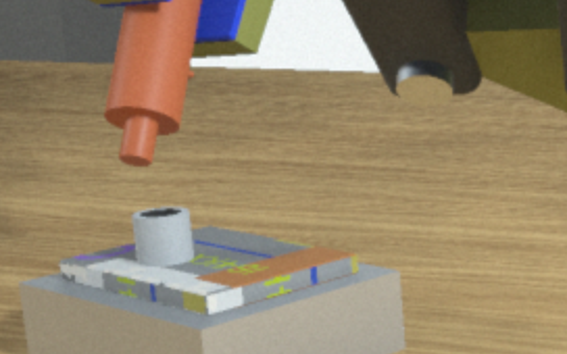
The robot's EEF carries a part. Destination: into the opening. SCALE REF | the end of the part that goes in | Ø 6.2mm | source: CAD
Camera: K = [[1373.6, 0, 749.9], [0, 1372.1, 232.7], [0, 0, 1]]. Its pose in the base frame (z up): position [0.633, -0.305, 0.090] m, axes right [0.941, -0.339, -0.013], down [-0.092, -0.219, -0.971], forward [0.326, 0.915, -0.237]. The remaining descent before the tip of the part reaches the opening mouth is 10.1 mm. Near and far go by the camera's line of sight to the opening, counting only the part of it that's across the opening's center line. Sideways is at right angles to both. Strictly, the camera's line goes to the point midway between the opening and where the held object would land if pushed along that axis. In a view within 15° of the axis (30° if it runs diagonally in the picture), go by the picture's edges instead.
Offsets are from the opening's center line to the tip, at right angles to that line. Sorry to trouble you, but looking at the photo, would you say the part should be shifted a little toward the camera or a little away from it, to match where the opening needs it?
toward

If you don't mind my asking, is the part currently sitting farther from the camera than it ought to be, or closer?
farther

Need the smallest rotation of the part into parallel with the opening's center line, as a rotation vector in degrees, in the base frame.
[31, -13, 0]

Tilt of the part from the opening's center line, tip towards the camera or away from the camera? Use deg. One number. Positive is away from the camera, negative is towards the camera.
-31

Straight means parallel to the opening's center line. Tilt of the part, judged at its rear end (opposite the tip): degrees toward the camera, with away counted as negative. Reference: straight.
-31°

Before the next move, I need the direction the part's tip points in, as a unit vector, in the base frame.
[-0.21, -0.52, -0.83]

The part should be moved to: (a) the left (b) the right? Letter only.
b

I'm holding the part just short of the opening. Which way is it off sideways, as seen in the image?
Left.

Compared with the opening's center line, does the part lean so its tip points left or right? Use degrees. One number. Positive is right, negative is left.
-14

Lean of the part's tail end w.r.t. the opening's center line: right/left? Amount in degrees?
14 degrees right

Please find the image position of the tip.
(135,161)

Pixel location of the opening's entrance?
(160,212)

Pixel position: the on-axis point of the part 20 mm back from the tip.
(151,70)

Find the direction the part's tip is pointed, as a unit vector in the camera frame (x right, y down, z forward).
[-0.01, 0.94, -0.34]

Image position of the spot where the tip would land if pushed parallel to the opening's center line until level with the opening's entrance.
(141,210)

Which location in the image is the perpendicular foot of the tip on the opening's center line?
(154,162)

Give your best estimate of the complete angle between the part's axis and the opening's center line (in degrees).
34
